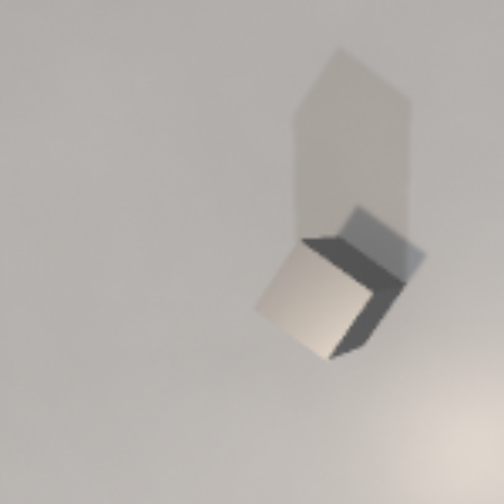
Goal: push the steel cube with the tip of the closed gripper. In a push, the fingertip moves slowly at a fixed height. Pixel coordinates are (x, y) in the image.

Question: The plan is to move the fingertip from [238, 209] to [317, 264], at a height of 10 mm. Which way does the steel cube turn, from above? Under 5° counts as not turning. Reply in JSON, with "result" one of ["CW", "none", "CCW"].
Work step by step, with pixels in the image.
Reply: In the image, it goes mostly right.
The center of mass is at [333, 296].
The push's line passes above the center of mass.
Pushing right, above the center of mass, turns it clockwise.
Answer: {"result": "CW"}
